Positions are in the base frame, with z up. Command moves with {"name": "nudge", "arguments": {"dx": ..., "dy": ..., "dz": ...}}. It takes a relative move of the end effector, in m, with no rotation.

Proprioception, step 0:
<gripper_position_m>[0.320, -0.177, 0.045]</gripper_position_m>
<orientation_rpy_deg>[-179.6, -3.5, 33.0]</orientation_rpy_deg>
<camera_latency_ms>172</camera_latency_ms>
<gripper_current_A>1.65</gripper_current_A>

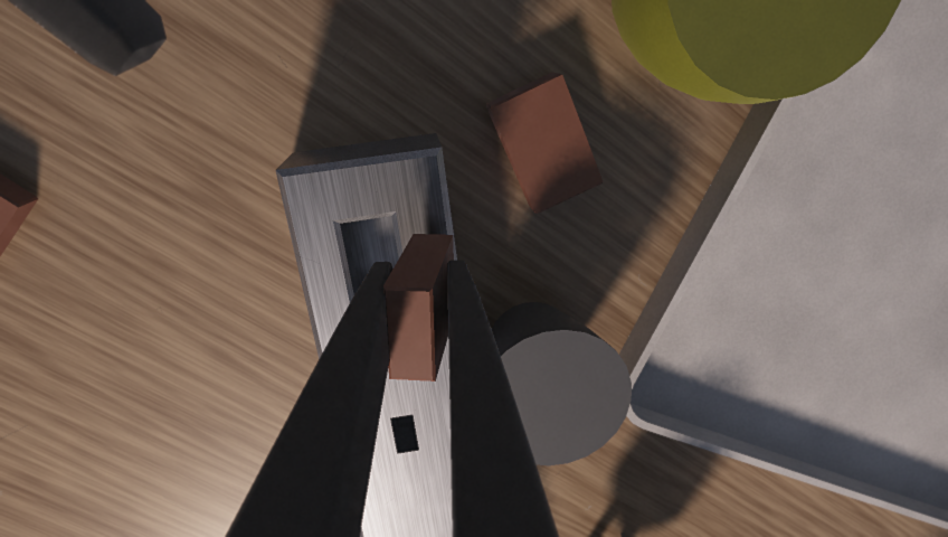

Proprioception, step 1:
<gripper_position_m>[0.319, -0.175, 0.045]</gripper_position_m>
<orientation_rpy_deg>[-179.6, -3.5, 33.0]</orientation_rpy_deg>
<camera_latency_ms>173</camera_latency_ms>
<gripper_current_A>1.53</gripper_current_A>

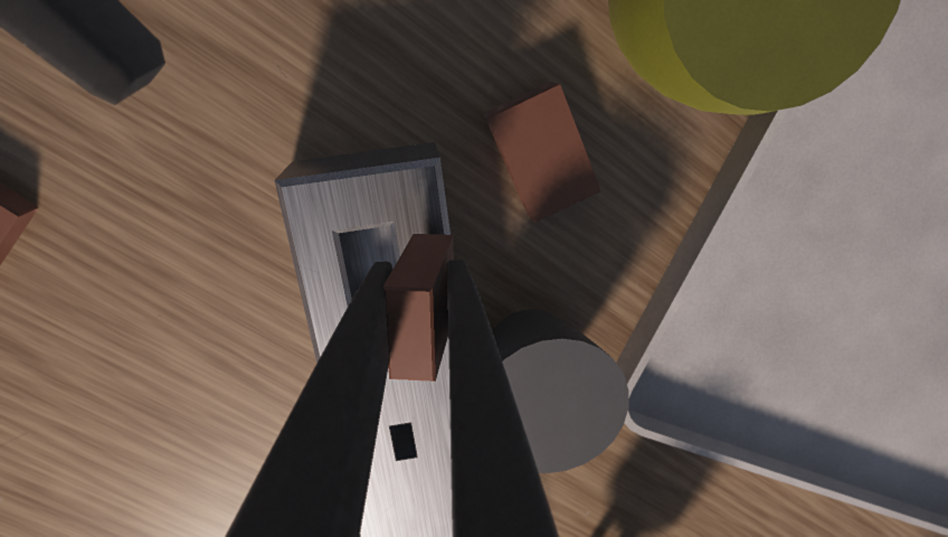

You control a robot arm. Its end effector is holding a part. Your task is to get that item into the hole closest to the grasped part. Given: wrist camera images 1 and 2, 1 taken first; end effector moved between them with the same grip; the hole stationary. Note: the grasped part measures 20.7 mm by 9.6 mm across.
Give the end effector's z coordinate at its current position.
0.045 m
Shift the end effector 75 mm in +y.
{"name": "nudge", "arguments": {"dx": 0.000, "dy": 0.075, "dz": 0.000}}
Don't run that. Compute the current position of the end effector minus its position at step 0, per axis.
[-0.001, 0.002, 0.000]
